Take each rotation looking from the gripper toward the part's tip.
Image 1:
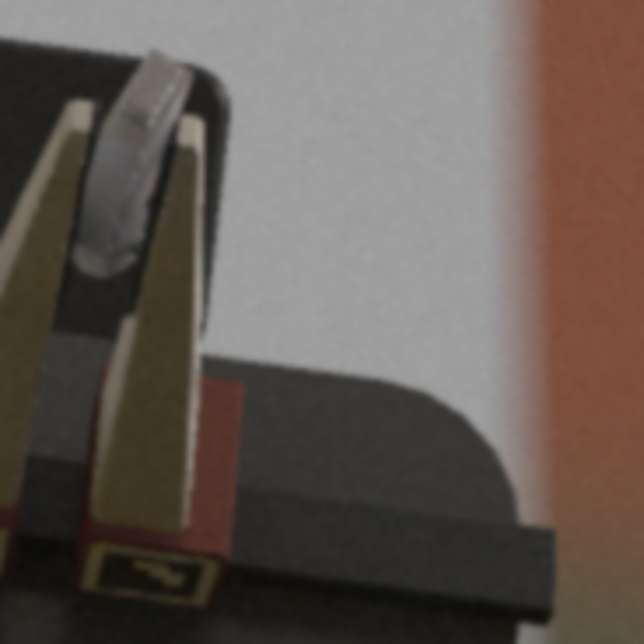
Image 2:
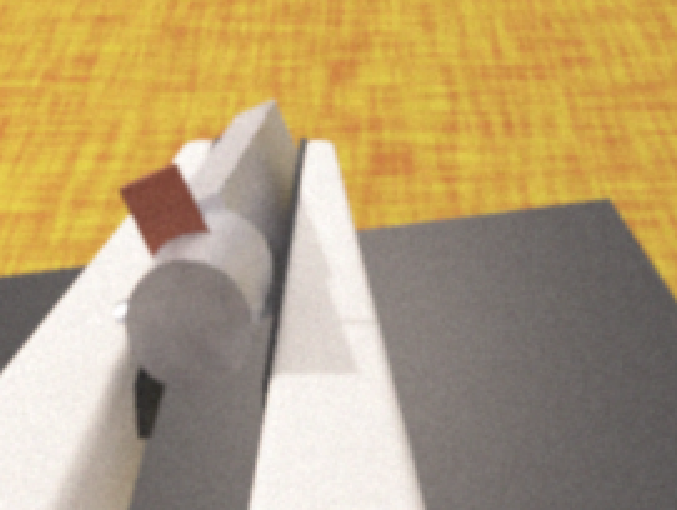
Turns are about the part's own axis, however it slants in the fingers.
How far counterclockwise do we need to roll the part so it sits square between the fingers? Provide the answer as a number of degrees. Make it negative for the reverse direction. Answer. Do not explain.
-24
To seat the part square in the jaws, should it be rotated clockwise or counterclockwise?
Clockwise
